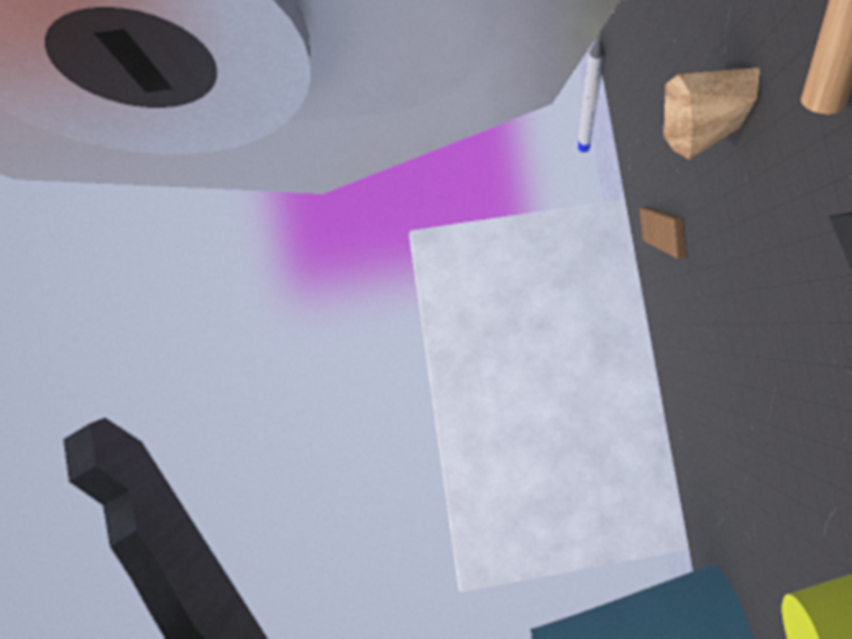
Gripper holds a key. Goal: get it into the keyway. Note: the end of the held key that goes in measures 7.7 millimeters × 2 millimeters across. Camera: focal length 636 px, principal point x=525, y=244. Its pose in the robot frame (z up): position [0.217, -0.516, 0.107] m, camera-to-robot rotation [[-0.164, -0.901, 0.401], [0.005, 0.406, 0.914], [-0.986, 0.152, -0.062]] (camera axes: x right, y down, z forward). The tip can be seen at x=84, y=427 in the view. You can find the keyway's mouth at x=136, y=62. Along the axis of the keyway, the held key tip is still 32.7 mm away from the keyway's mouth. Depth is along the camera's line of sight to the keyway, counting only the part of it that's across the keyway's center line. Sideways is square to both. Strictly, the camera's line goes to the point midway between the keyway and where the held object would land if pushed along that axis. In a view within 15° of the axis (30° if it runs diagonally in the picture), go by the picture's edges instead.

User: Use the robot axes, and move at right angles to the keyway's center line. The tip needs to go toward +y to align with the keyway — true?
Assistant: no
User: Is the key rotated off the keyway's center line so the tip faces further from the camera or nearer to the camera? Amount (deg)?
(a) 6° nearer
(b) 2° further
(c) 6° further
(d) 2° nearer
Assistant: a
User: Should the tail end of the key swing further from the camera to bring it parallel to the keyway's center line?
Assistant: no
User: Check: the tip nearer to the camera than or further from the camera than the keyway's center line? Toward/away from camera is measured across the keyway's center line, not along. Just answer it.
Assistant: further
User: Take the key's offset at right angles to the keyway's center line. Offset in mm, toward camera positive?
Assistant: -3.0 mm
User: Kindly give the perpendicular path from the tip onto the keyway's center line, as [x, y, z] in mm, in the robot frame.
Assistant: [0.0, -2.1, -2.3]
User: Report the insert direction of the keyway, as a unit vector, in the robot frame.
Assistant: [1.00, 0.00, 0.00]
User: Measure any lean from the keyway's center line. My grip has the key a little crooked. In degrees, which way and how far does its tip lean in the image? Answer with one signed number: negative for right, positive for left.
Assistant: 32°
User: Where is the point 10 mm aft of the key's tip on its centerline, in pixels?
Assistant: x=156, y=539
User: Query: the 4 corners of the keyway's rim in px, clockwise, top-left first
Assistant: x=92, y=32, x=124, y=28, x=173, y=88, x=145, y=92
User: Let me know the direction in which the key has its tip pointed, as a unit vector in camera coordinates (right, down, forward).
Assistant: [-0.53, -0.85, -0.02]
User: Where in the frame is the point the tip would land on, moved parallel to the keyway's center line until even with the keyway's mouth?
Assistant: x=123, y=80
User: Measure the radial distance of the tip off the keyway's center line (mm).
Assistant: 3.1
